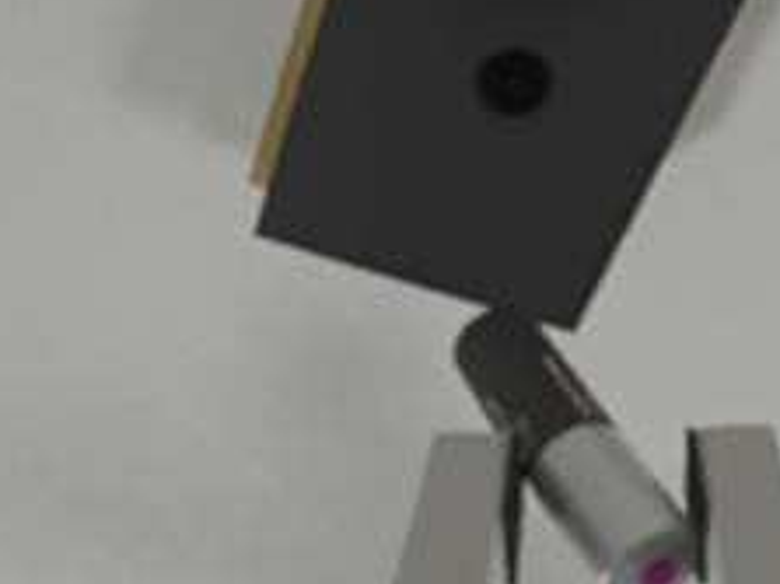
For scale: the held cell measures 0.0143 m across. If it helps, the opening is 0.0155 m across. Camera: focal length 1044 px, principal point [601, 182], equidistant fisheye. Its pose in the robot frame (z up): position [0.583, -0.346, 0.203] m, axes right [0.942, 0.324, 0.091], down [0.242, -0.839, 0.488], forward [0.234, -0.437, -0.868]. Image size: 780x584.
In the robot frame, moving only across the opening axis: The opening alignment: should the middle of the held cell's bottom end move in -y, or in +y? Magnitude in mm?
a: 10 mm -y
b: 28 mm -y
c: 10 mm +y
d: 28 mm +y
c
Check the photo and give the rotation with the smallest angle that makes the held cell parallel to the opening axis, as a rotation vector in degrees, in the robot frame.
[7, -21, 0]
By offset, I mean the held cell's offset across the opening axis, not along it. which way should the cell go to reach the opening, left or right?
right
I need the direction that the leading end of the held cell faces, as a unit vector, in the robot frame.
[-0.35, -0.11, -0.93]
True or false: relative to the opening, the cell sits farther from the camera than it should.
True
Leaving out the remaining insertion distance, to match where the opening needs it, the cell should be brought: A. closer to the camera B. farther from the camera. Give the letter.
A
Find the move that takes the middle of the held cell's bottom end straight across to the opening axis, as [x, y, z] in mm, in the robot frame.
[1.5, 10.3, 0.0]
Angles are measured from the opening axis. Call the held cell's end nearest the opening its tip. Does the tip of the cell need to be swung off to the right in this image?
Yes.
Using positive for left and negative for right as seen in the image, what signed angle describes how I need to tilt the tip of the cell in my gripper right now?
-21.7°
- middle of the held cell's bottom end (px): [495, 343]
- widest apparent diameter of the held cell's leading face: 93 px
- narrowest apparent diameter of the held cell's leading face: 69 px
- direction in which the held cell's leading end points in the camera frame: [-0.45, -0.44, 0.77]
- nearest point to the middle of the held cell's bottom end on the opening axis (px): [524, 292]
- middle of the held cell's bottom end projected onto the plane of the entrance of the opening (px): [494, 126]
